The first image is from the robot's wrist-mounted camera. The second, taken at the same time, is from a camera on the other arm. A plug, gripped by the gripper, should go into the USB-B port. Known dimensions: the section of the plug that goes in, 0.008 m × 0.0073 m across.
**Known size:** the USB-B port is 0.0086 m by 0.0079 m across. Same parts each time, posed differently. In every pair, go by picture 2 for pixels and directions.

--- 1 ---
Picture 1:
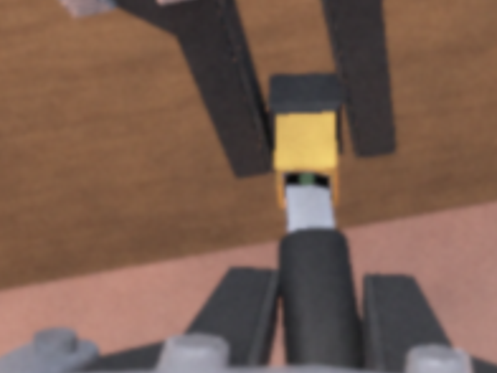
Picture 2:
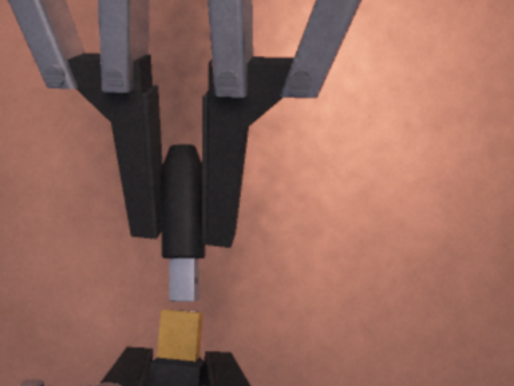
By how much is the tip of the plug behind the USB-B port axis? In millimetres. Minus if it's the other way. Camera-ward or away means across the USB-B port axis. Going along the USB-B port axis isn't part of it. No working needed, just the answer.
0.0
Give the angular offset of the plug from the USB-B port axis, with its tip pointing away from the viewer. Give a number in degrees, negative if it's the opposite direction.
4
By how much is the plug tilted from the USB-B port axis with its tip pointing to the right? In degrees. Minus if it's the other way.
5
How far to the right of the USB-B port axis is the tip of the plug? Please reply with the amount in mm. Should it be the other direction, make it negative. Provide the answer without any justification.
0.1
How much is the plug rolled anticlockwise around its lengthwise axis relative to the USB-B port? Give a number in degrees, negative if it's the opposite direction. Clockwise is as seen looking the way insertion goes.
-4
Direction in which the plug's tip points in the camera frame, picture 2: [0.00, 1.00, 0.02]

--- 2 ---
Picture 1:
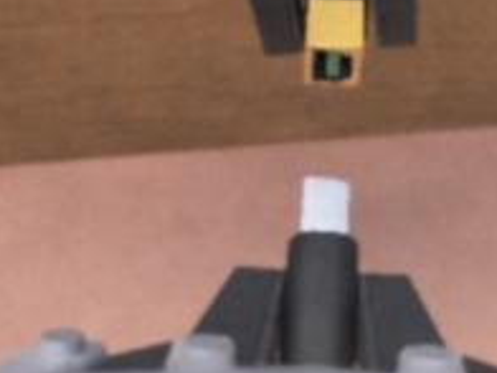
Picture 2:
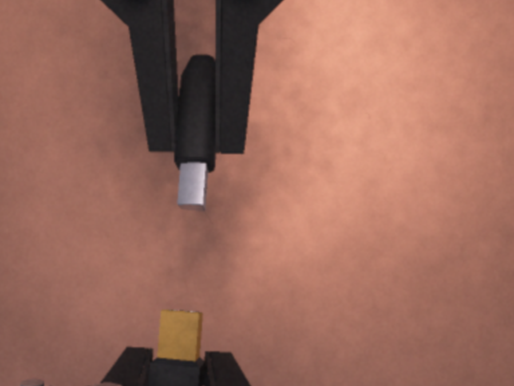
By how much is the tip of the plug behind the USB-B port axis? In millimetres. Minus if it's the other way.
0.0
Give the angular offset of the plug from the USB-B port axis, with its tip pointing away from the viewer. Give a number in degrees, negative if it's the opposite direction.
0
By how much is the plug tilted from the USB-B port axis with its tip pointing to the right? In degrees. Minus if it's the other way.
0
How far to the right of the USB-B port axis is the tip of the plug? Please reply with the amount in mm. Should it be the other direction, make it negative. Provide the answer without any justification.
0.0
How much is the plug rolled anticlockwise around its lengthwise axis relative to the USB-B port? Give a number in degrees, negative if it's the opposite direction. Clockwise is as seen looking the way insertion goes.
0
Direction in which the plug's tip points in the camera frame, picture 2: [-0.08, 1.00, -0.05]

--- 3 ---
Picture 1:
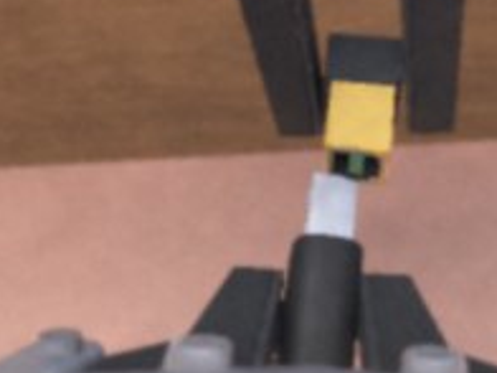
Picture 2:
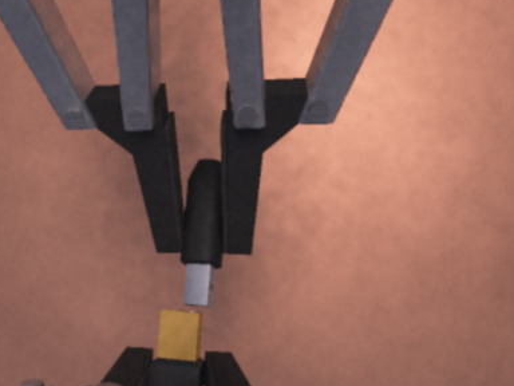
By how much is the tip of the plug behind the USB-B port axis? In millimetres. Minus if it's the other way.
3.6
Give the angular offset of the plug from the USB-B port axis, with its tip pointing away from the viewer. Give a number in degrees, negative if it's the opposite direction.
-3
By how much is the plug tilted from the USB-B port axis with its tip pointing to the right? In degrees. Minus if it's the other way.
-1
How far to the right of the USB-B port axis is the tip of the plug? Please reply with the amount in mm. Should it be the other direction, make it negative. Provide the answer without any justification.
4.0
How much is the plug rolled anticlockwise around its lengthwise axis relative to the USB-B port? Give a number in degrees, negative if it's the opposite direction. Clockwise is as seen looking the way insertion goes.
-7
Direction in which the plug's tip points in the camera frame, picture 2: [-0.09, 0.99, -0.10]
